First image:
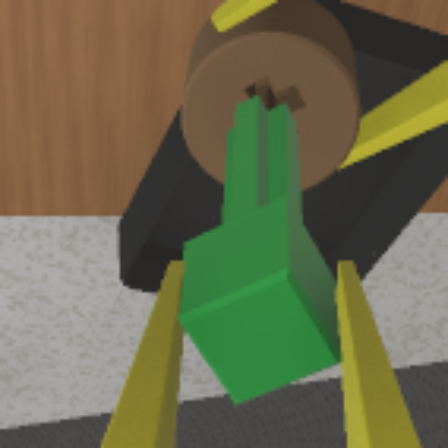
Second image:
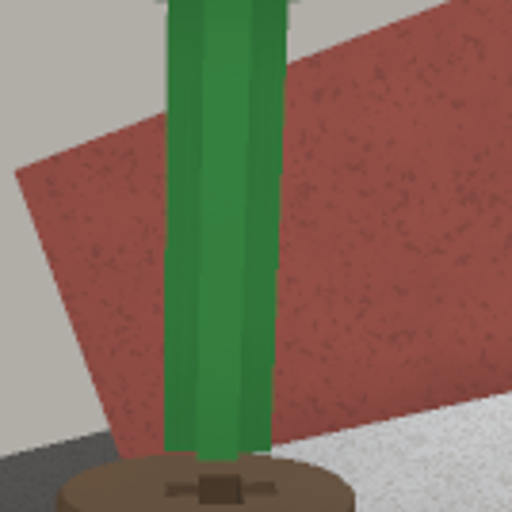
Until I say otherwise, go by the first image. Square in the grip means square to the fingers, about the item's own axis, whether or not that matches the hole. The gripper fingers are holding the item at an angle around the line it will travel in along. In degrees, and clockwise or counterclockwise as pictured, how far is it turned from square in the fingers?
28 degrees, counterclockwise
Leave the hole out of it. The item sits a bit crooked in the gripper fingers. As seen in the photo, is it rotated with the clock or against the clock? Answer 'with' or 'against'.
against
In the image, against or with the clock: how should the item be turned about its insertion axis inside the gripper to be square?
with the clock
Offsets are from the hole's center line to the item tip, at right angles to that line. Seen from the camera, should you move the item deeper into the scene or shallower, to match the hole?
Shallower
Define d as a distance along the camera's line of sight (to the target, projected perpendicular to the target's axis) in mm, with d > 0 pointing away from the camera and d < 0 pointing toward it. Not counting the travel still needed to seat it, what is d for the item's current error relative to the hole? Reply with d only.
1.4
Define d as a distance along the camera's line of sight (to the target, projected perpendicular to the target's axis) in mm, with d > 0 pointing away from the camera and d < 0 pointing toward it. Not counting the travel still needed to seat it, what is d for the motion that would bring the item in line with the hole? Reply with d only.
-1.4
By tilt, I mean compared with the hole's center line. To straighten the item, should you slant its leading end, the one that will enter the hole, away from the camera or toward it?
toward
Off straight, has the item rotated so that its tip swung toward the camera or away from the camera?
Away from the camera
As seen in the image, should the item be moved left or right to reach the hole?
Right
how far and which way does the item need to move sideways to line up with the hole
1.9 mm right
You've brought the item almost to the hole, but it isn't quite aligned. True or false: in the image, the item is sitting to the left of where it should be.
True
